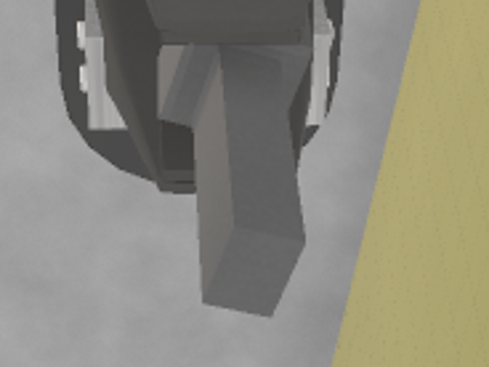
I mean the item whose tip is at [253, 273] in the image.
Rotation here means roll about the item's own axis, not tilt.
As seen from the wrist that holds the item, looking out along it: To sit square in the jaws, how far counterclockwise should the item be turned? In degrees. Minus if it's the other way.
-16.9
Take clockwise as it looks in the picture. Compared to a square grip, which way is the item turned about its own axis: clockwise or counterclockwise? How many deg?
16.9° clockwise
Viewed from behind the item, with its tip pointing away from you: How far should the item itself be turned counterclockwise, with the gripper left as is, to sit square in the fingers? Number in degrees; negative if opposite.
-16.9
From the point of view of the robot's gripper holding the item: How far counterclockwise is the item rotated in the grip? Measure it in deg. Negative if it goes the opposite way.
16.9
